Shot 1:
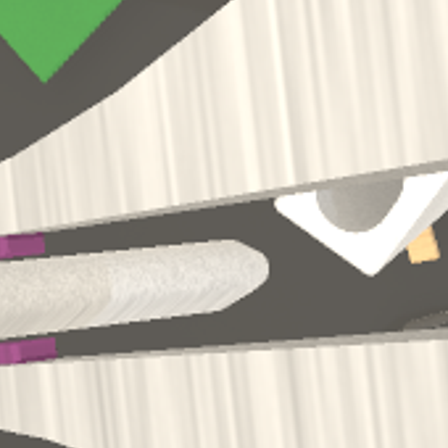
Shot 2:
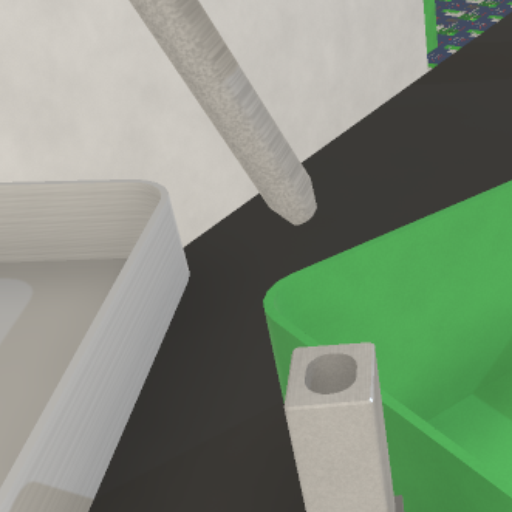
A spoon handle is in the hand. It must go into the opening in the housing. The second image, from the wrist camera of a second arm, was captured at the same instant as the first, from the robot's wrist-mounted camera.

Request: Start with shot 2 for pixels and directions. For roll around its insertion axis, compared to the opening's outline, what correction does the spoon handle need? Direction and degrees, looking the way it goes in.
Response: Counterclockwise 15°

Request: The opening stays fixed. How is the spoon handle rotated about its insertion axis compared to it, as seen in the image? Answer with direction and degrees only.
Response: clockwise 15 degrees

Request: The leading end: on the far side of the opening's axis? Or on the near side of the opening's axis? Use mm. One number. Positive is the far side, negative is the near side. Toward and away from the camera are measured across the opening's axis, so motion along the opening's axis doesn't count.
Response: +0.2

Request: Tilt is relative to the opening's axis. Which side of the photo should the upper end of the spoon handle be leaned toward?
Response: The right.

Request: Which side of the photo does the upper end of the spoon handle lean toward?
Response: The left.
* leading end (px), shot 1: (250, 272)
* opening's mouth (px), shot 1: (359, 187)
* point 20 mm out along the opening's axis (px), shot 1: (286, 244)
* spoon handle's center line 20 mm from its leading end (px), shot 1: (102, 289)
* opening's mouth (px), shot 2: (331, 373)
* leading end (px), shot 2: (304, 214)
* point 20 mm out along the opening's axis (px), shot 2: (314, 270)
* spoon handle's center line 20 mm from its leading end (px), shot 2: (226, 94)
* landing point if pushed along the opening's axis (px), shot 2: (331, 372)
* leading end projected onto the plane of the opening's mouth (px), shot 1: (360, 185)

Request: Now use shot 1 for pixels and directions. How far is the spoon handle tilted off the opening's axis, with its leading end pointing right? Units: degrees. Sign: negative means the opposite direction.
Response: +20

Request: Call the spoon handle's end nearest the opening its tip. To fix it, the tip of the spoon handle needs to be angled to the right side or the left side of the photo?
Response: It needs to be angled to the left side.
